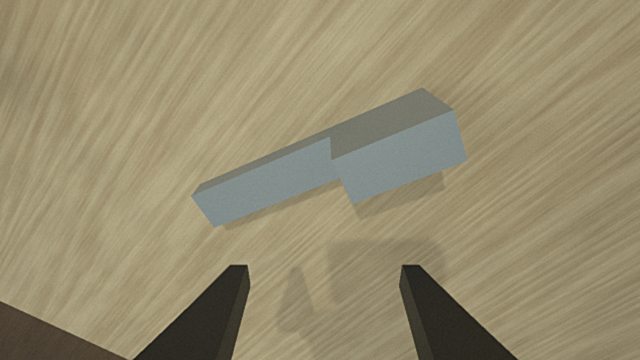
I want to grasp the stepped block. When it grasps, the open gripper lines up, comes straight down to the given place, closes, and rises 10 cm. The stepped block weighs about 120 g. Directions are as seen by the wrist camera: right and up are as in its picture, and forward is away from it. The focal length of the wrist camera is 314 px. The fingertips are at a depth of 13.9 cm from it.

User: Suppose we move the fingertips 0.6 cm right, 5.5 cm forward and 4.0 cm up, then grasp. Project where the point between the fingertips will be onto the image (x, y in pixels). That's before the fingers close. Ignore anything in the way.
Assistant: (332, 183)

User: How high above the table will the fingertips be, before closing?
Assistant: 2.0 cm

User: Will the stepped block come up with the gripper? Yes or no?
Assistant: No

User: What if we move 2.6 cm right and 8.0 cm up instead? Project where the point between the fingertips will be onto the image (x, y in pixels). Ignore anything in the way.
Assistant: (382, 93)

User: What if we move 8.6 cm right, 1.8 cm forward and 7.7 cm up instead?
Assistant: (497, 109)

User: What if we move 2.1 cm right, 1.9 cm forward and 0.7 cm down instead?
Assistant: (365, 277)

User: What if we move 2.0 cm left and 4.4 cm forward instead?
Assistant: (288, 251)

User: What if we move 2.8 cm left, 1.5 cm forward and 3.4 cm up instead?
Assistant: (266, 196)

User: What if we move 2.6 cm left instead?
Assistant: (264, 274)
